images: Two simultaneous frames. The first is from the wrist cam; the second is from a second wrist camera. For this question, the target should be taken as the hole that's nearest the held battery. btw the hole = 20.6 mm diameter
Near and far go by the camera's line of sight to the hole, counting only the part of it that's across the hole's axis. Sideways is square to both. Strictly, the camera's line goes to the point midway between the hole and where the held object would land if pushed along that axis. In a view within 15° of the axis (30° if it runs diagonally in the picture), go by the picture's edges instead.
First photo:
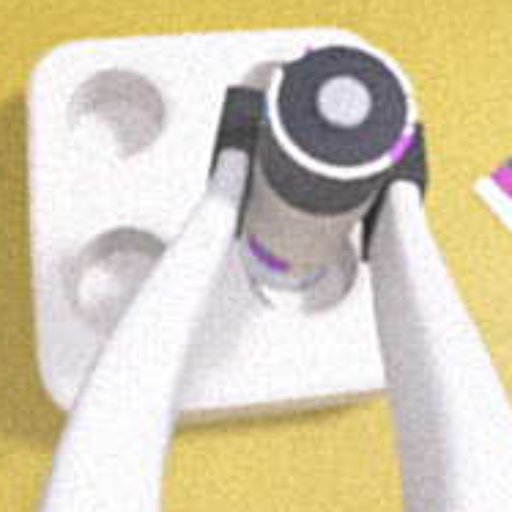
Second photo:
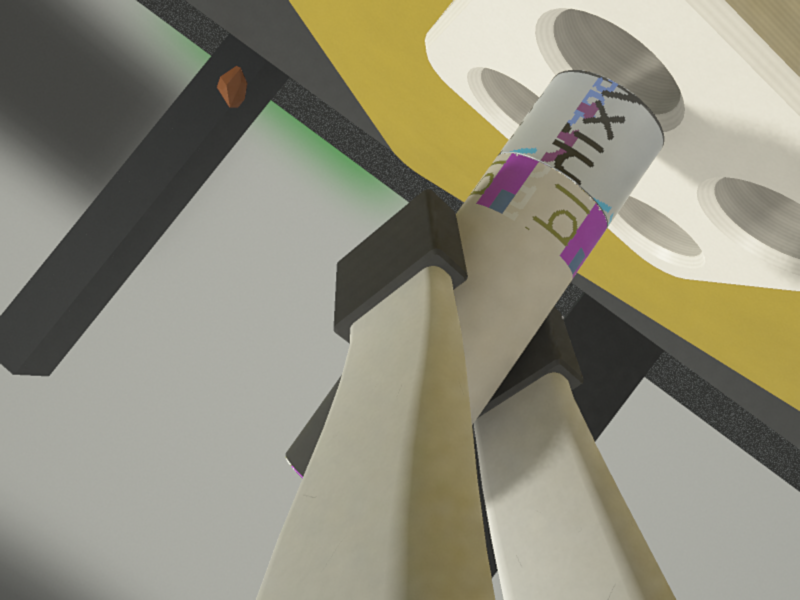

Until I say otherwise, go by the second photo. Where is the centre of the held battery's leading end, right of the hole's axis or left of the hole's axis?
right

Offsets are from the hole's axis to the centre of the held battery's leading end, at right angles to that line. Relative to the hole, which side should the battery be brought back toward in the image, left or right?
Left

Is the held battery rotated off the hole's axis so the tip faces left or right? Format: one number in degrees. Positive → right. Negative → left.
-3

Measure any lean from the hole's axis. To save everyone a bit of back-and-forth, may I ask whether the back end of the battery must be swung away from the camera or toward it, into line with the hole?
Away

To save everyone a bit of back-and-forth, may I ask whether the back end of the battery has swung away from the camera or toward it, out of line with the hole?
Toward

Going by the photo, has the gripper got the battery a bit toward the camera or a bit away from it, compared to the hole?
A bit away from the camera, 3.2 mm.

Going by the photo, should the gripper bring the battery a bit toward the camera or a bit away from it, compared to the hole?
A bit toward the camera, 3.2 mm.

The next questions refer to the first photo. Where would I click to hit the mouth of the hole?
(307, 259)

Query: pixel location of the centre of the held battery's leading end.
(286, 245)

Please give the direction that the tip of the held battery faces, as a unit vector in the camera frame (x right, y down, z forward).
[-0.18, 0.33, 0.93]

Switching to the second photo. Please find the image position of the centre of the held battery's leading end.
(607, 112)

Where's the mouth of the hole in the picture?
(606, 74)

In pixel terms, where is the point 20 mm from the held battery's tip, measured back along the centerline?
(528, 225)

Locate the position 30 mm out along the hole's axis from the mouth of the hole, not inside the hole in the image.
(474, 244)

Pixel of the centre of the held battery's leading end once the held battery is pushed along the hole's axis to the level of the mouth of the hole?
(619, 96)

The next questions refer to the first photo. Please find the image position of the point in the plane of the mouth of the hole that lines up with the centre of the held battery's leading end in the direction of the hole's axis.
(284, 250)
